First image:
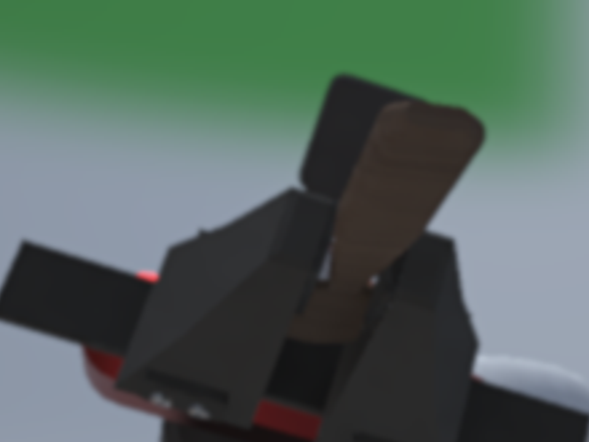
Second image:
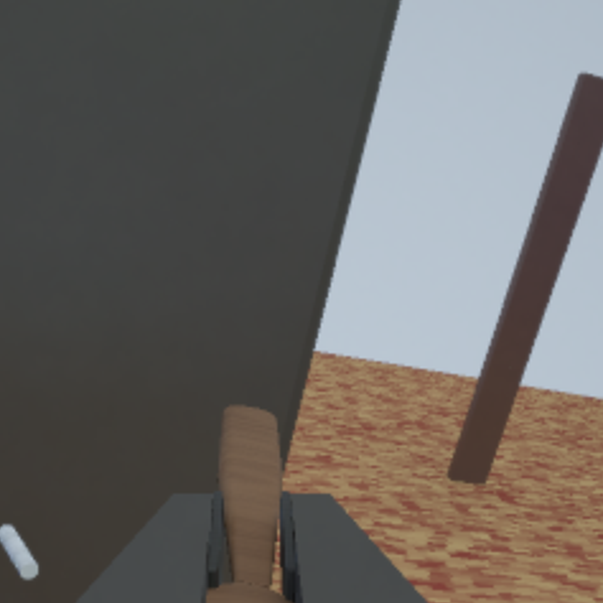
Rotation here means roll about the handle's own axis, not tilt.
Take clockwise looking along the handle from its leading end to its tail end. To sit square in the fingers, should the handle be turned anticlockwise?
No

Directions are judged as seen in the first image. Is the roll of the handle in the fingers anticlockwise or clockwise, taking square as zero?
Anticlockwise

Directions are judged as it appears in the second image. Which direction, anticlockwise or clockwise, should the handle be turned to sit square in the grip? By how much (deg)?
Anticlockwise, 12 deg
